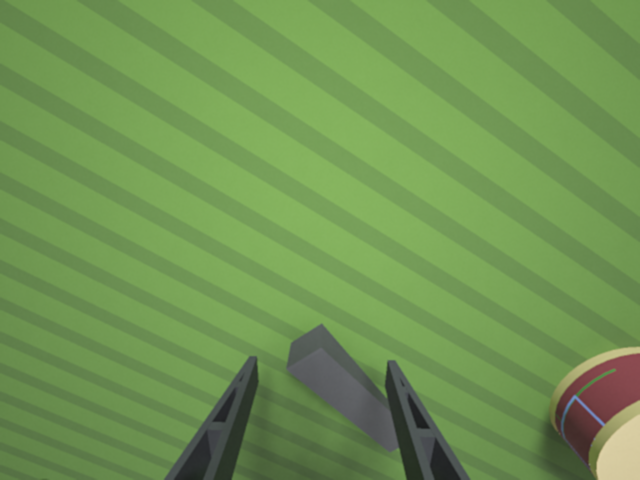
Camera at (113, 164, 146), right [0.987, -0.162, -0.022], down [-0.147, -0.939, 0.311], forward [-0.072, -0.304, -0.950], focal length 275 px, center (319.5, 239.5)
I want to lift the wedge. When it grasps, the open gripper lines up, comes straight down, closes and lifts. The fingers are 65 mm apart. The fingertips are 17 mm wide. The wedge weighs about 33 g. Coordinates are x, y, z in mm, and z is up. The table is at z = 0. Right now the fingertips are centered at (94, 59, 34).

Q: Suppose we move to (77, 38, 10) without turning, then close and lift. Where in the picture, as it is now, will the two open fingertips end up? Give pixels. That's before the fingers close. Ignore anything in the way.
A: (249, 370) and (354, 373)

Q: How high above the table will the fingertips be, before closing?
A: 10 mm

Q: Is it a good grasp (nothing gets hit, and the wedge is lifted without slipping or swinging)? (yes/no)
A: no
